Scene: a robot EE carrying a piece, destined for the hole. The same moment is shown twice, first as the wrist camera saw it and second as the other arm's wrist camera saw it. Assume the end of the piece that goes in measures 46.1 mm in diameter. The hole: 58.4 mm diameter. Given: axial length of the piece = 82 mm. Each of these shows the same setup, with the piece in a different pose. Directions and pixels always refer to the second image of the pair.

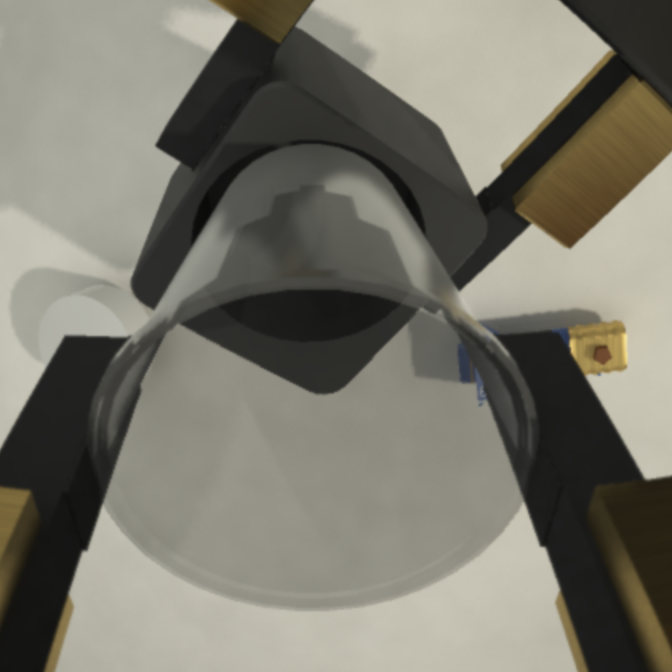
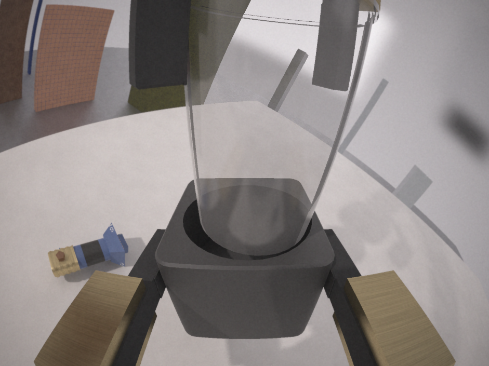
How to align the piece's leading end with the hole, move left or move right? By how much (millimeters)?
left, 3 mm
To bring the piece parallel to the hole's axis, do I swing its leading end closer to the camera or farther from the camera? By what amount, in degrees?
closer, 5.2 degrees

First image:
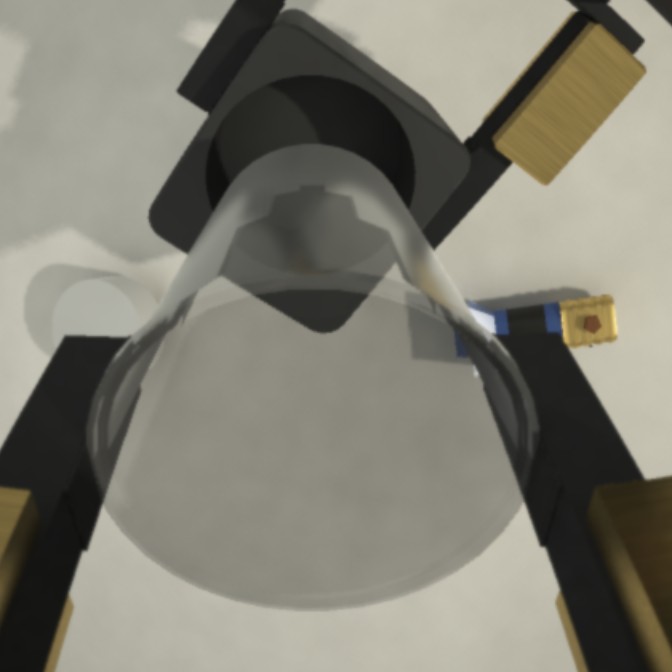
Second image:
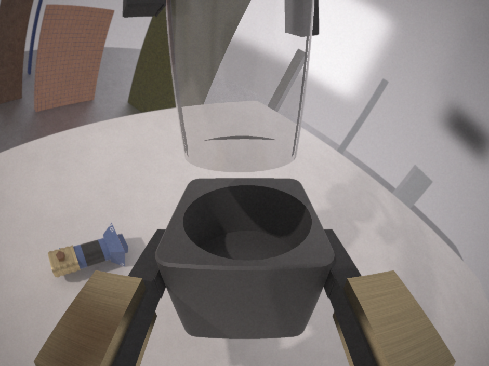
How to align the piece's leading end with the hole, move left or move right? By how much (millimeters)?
right, 3 mm
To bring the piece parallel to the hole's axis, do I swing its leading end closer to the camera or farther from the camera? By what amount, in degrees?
0.0 degrees

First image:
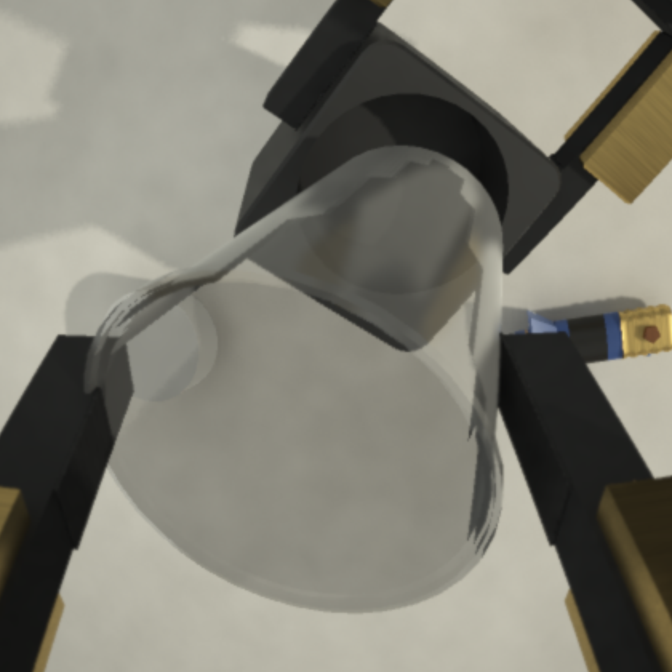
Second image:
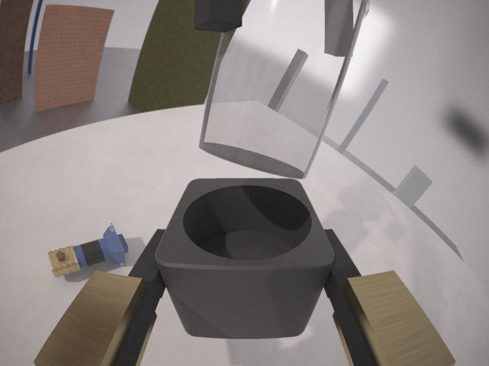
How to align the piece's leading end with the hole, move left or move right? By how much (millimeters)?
left, 2 mm
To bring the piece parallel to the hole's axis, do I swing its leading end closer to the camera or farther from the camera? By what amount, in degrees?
farther, 12.0 degrees

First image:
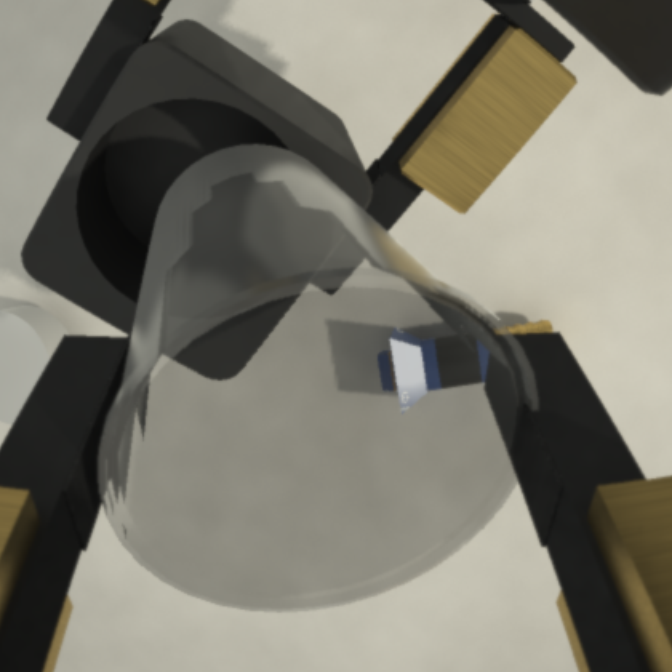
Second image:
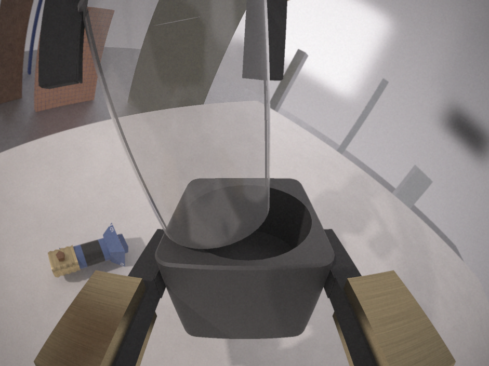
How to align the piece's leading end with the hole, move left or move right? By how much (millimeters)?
right, 14 mm
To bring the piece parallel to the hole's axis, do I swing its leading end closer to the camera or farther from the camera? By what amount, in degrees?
closer, 4.1 degrees

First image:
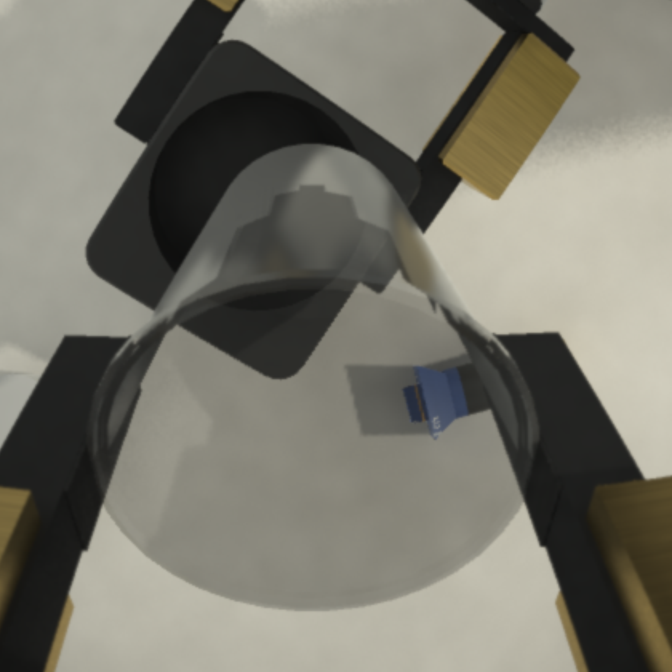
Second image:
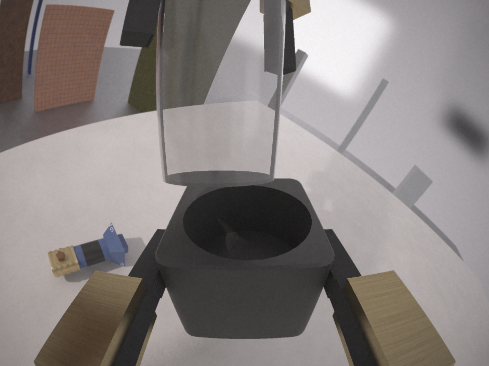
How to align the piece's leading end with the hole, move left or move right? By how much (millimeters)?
right, 12 mm
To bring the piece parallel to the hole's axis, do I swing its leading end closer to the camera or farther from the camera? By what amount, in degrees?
farther, 17.2 degrees
